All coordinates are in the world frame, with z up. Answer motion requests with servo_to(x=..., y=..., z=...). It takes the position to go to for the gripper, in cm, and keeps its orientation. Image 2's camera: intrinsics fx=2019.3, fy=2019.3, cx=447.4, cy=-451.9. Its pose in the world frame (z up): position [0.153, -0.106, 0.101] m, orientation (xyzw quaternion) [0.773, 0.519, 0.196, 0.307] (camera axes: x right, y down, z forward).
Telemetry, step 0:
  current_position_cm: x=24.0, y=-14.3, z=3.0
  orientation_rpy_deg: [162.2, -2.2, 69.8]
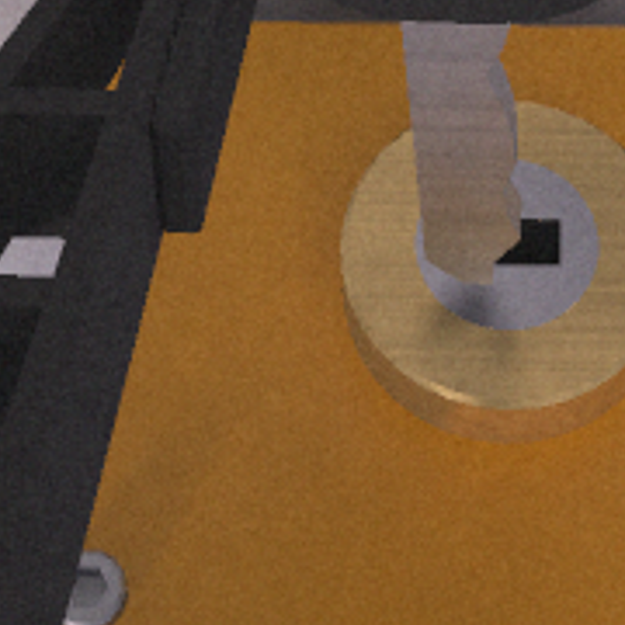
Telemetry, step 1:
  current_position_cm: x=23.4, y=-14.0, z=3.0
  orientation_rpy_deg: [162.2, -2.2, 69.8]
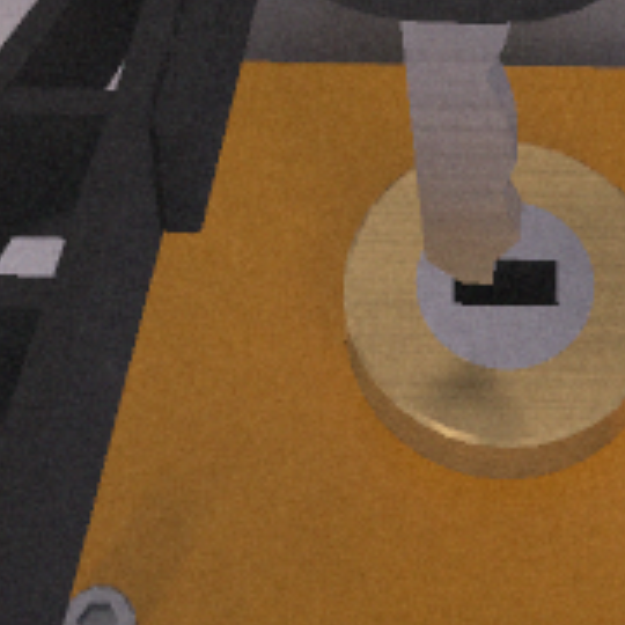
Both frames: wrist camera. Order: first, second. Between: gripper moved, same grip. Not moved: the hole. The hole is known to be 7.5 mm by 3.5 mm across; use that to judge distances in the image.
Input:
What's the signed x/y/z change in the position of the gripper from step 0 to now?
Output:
x=-0.6, y=0.3, z=0.0

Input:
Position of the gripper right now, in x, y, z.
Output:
x=23.4, y=-14.0, z=3.0

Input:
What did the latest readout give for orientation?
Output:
[162.2, -2.2, 69.8]
